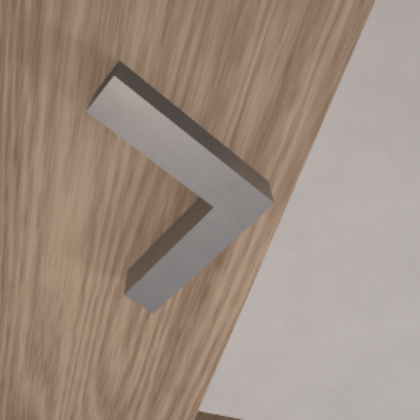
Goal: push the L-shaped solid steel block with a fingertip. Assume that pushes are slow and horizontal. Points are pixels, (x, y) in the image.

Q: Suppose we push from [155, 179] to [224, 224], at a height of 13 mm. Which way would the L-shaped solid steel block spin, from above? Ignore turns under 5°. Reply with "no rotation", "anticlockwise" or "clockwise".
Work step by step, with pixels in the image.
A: In the image, it goes mostly right.
The center of mass is at [183, 196].
The push's line passes through the center of mass.
Pushing right, through the center of mass, slides it with almost no turn.
Answer: no rotation
